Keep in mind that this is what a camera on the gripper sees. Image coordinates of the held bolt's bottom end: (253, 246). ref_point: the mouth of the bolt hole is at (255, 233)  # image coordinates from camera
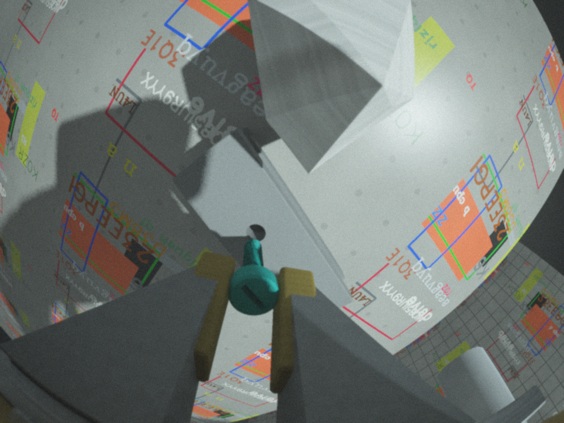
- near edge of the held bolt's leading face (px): (254, 238)
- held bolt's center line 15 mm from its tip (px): (253, 268)
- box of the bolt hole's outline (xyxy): [246, 224, 265, 241]
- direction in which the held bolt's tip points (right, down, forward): [-0.12, -0.25, 0.96]
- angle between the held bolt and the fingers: 10 degrees
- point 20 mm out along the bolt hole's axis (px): (248, 267)
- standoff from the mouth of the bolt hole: 3.2 mm
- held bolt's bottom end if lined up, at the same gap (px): (254, 237)
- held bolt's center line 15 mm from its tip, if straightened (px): (247, 274)
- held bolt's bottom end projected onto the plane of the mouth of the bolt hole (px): (254, 242)
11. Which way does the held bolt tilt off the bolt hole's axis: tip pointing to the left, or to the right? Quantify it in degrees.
5 degrees left
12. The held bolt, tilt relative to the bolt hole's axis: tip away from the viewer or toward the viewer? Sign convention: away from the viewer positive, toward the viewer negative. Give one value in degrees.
8
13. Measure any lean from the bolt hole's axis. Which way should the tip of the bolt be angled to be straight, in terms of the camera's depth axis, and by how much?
Toward the camera, 8°
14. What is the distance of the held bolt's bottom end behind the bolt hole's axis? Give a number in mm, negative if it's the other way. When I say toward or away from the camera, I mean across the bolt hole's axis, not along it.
3.6
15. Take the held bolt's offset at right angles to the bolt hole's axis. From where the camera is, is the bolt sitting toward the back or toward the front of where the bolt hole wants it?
back
